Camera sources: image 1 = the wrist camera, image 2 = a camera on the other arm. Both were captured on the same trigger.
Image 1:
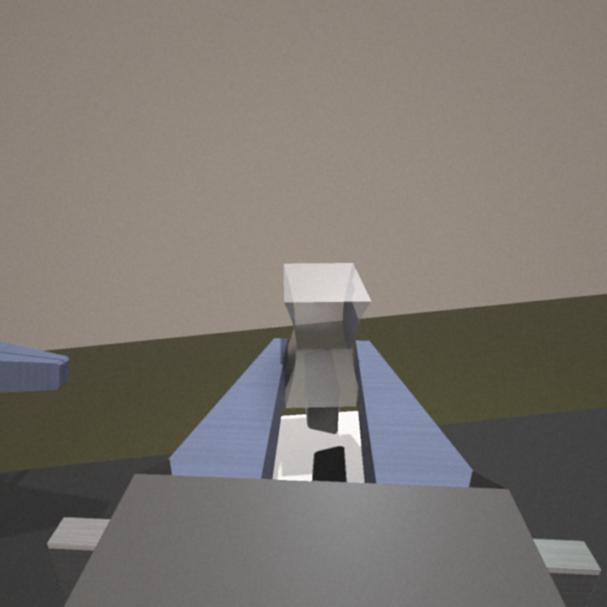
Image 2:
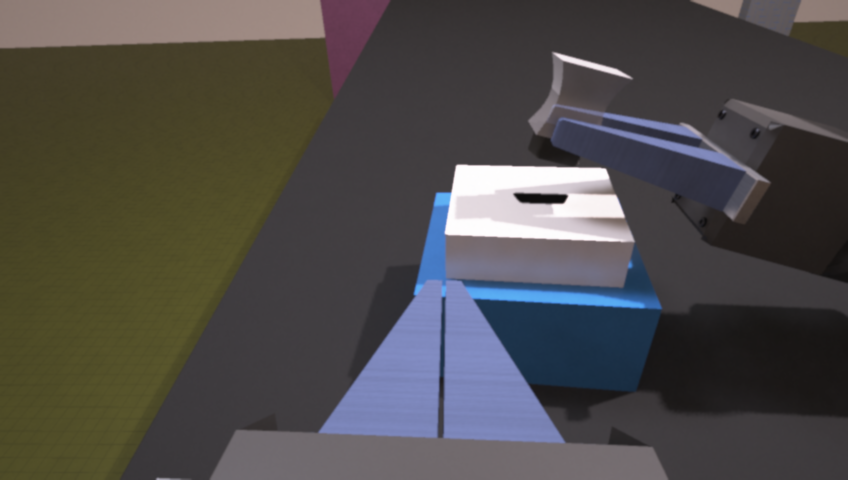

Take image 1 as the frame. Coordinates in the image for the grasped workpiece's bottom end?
[319, 408]
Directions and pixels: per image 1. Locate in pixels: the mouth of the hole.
[329, 465]
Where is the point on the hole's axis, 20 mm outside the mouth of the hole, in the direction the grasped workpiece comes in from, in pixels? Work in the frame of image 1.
[324, 412]
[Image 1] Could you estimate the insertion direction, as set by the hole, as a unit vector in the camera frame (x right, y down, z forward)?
[0.10, 0.99, 0.14]
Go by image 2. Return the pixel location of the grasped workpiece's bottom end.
[554, 159]
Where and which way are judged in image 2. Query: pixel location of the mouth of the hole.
[541, 198]
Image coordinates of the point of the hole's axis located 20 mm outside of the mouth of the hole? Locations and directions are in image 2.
[544, 164]
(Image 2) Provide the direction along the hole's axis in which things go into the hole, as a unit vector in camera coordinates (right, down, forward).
[0.04, 0.83, 0.56]
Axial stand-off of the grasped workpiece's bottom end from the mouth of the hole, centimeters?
2.30 cm
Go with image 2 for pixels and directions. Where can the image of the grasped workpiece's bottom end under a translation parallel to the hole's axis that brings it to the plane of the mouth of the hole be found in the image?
[549, 199]
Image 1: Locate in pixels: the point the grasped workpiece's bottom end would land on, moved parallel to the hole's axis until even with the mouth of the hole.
[325, 471]
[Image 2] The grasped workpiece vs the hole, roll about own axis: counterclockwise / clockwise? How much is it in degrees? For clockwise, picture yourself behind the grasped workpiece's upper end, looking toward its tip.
counterclockwise, 5°
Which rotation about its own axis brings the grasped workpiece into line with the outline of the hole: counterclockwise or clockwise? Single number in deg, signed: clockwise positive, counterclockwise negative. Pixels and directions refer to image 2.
5
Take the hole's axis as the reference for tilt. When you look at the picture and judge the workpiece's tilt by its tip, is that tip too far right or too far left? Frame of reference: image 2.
The tip is too far left.
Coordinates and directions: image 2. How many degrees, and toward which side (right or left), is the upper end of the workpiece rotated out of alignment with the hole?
14° to the right
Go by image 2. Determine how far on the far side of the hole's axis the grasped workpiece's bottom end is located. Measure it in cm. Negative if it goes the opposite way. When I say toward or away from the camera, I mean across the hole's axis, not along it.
-0.07
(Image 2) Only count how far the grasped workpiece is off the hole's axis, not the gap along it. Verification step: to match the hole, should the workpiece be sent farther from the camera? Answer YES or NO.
YES
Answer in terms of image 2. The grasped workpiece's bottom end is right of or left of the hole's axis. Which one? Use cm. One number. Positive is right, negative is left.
0.42
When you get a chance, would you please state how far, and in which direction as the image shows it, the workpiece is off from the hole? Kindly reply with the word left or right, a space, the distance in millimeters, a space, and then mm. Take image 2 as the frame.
right 4.2 mm
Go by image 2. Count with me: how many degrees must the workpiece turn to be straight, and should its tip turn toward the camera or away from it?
9 degrees, away from the camera.
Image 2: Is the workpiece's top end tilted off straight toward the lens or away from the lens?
Away from the lens, 9 degrees.
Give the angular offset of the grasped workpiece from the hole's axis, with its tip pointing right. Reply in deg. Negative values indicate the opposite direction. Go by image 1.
-6
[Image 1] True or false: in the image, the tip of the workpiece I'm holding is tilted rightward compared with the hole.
False
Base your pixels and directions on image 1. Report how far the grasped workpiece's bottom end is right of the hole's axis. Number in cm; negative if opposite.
-0.15
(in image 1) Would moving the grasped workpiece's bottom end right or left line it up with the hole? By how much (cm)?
right, 0.15 cm
